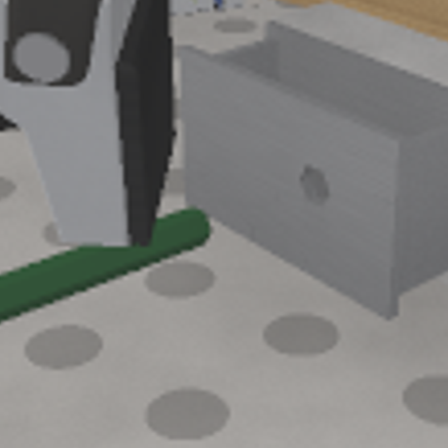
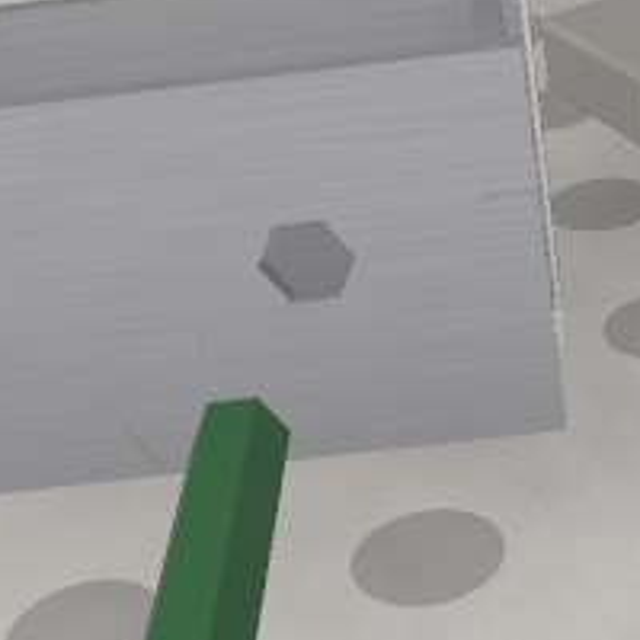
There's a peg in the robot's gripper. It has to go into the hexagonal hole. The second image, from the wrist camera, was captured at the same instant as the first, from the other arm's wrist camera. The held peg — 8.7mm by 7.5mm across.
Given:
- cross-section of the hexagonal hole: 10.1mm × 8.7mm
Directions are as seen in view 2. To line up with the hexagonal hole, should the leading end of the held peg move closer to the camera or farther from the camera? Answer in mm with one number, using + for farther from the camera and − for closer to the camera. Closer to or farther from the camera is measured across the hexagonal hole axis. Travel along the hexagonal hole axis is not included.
-2
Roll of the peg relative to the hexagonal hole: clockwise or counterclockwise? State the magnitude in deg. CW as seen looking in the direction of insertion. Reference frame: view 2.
0 deg
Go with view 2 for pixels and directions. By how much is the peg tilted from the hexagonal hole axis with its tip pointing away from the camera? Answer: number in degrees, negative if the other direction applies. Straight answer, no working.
1
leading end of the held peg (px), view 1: (200, 224)
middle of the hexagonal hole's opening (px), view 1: (314, 185)
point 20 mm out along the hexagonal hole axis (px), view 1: (246, 213)
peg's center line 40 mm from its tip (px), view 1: (36, 285)
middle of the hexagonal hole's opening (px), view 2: (306, 262)
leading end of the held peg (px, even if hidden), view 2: (242, 433)
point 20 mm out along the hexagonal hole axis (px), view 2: (290, 364)
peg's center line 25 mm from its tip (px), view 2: (206, 609)
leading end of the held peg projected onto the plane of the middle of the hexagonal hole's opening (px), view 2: (272, 274)
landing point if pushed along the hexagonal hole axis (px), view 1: (303, 183)
